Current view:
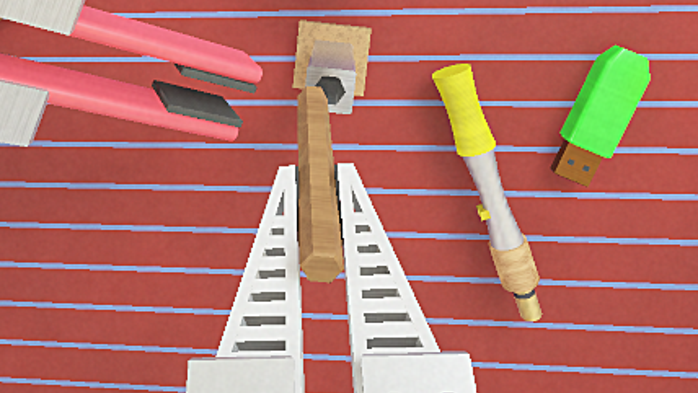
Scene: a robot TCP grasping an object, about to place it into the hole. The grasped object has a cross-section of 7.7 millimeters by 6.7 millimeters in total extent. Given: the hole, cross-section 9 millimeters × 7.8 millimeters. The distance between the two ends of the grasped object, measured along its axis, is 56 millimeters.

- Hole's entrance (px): [329, 90]
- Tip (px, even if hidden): [312, 97]
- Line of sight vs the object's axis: 32°
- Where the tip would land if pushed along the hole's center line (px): [314, 86]
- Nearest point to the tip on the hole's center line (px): [328, 101]
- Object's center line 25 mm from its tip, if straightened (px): [307, 126]
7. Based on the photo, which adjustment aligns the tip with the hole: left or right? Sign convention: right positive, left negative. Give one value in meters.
+0.0042
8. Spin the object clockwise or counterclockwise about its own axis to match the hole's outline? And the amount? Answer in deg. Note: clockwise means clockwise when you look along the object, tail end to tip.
1° counterclockwise
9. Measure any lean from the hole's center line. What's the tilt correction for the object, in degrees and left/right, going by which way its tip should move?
4° right
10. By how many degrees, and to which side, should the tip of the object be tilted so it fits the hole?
4° to the right
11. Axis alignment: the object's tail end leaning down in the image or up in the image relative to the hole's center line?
Down
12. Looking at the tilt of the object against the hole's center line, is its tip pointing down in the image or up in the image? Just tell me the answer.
Up
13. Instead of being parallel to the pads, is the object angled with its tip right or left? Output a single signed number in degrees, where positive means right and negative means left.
0
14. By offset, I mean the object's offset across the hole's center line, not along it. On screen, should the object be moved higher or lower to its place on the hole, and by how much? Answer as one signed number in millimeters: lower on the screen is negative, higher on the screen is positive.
-1.0 mm
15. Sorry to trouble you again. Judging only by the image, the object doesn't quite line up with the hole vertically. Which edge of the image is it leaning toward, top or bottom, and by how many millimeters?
Top, 1.0 mm
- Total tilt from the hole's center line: 18°
